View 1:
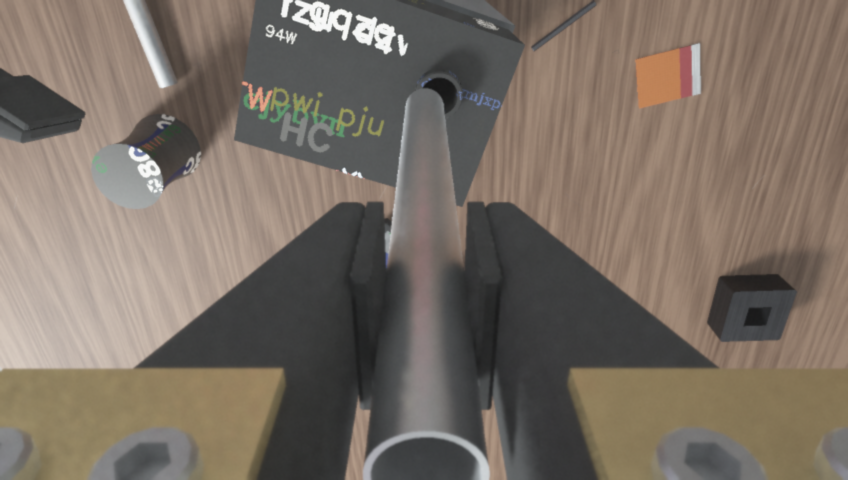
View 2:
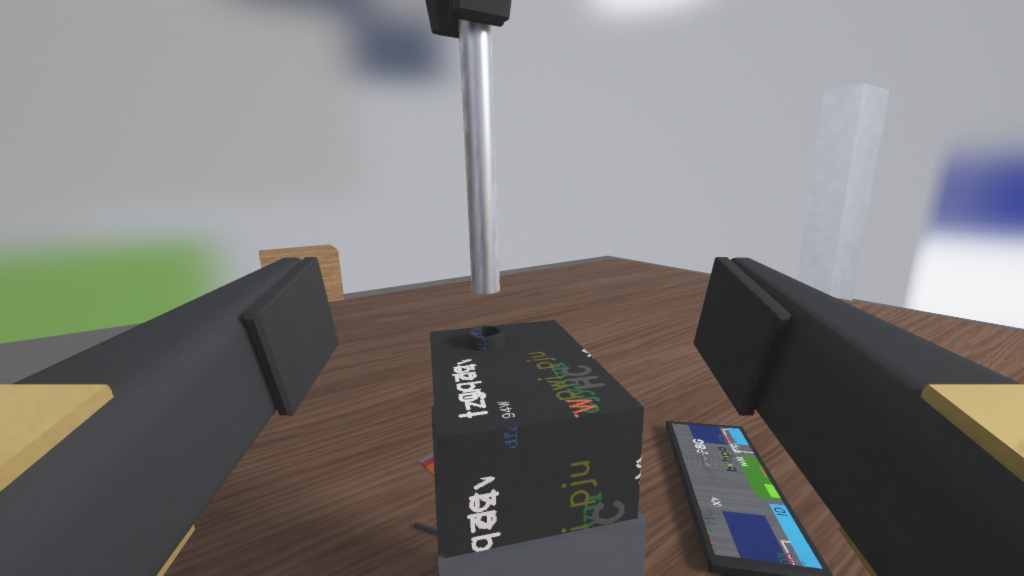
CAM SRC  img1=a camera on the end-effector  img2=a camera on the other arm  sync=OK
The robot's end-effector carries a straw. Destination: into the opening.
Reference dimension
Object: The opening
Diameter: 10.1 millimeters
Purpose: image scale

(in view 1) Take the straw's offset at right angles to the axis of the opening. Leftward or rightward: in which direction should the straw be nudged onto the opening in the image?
Rightward

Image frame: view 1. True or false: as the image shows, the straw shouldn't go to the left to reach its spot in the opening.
True

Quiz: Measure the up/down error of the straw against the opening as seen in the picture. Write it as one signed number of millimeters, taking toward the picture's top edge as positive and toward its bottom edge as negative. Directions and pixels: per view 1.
+1.1 mm
